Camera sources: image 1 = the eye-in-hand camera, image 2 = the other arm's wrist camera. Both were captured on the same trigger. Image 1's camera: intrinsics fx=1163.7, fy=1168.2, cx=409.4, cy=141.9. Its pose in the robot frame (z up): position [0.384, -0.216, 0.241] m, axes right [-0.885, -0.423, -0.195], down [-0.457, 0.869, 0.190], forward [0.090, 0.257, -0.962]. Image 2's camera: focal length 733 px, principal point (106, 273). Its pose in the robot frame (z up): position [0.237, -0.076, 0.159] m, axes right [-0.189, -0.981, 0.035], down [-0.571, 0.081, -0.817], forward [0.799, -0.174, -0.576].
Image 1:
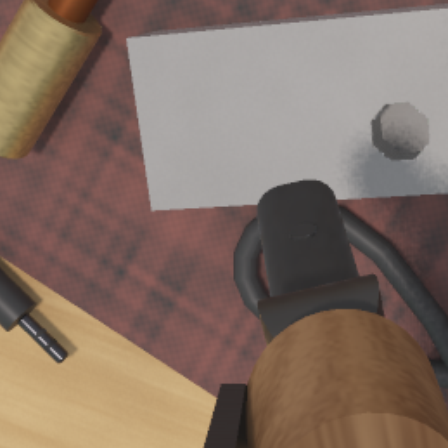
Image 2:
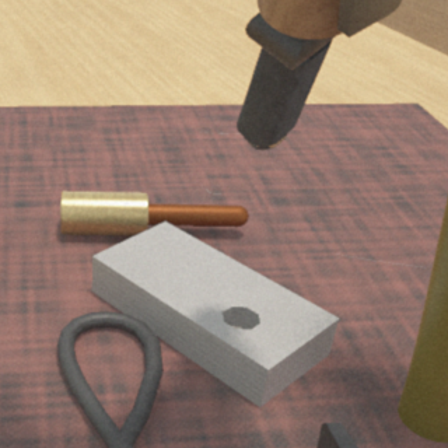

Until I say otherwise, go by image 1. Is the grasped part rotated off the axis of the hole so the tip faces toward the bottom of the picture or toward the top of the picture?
Up

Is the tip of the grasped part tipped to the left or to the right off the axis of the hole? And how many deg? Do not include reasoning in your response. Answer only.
22.3° left

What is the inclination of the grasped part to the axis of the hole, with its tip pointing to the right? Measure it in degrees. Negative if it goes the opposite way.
-22.3

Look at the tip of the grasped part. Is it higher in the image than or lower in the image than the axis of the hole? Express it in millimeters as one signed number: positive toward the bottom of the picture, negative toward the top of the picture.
+0.4

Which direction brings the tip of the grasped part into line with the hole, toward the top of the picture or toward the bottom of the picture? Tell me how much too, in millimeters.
0.4 mm up
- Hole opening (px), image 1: (399, 132)
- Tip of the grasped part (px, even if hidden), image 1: (295, 202)
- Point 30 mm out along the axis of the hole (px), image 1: (365, 162)
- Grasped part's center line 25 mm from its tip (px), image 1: (315, 290)
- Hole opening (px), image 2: (241, 317)
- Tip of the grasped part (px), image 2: (259, 142)
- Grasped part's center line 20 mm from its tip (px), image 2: (278, 93)
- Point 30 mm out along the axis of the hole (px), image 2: (255, 237)
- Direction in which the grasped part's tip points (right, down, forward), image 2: [-0.05, 0.46, 0.88]
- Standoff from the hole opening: 58.6 mm
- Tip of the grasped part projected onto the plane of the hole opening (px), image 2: (230, 310)
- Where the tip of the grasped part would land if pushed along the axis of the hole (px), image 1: (379, 133)

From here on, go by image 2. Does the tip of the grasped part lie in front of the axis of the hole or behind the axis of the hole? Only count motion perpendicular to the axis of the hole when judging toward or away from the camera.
Behind

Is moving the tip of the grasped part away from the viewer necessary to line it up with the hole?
No
